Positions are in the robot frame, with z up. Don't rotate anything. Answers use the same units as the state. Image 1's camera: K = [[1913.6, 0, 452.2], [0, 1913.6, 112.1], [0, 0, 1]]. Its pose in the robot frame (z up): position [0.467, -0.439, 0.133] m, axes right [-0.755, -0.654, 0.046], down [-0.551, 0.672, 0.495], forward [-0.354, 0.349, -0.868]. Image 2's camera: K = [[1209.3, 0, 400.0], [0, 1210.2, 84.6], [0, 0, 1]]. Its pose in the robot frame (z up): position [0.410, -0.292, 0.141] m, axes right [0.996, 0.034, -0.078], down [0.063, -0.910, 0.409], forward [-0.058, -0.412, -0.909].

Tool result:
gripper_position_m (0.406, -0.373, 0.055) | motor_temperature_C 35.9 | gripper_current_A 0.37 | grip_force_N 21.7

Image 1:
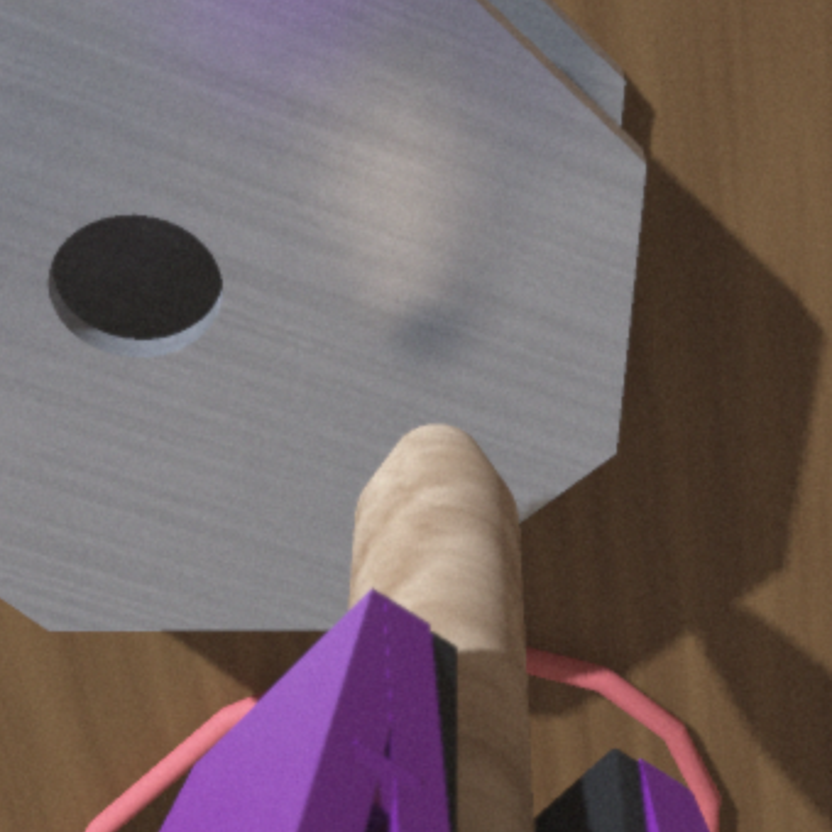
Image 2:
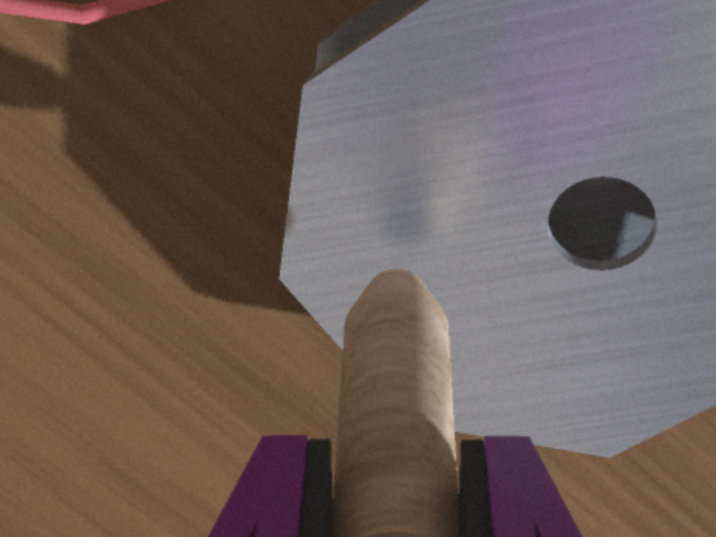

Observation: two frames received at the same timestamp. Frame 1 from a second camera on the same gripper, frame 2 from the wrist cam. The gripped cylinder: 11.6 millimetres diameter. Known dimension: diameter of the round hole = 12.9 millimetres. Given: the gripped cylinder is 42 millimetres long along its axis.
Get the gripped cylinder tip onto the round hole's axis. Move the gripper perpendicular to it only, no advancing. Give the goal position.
(0.430, -0.367, 0.055)
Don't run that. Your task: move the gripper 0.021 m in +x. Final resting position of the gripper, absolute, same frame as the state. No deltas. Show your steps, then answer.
Now at (0.406, -0.373, 0.055)
Move by (0.021, 0.000, 0.000)
x: 0.406 + 0.021 = 0.427
y: -0.373 + 0.000 = -0.373
z: 0.055 + 0.000 = 0.055
=> (0.427, -0.373, 0.055)
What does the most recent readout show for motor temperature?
35.9 C
